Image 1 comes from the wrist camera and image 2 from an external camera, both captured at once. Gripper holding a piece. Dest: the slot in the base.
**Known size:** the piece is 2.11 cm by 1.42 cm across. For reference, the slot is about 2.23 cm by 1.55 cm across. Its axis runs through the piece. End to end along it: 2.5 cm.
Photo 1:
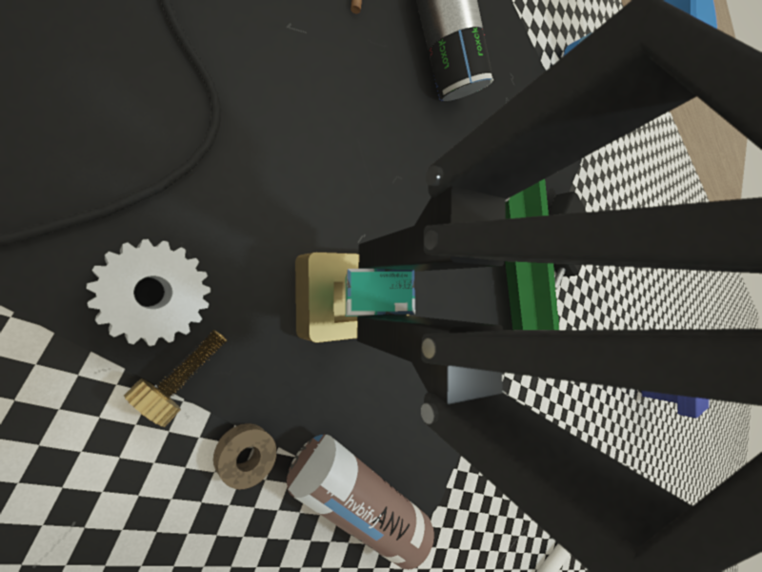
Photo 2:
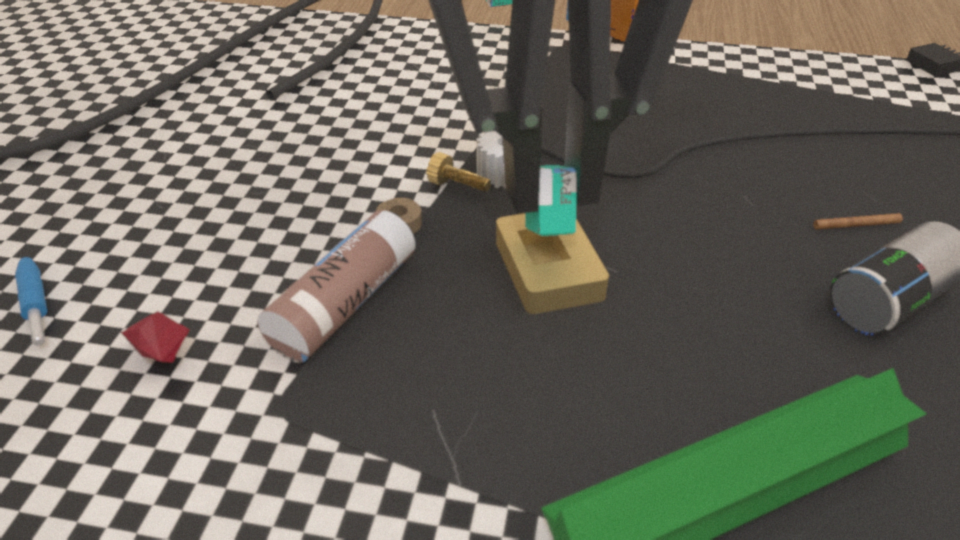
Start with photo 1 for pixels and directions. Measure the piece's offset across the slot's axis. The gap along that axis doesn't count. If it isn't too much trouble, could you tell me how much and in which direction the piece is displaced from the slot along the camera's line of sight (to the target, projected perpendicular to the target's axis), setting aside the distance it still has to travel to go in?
1.5 mm away from the camera
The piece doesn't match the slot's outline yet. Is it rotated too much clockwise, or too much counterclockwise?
It's rotated too much clockwise.
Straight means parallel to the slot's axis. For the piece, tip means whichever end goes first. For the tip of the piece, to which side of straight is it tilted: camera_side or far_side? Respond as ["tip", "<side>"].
["tip", "far_side"]
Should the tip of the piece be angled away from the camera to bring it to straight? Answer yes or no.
no
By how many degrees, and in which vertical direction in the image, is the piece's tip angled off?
4° down
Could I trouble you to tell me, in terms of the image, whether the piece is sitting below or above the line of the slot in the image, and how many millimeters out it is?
Above, 1.7 mm
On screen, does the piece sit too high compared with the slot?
Yes
